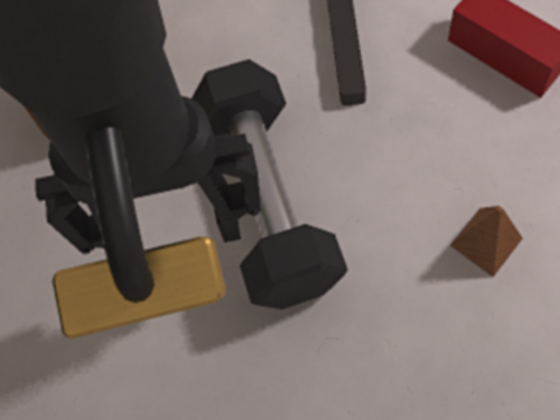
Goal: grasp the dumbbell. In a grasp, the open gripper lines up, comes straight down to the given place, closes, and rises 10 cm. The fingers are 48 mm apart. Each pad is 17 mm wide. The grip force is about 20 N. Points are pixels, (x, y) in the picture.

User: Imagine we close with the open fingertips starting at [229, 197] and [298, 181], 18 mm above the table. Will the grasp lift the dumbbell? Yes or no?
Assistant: Yes
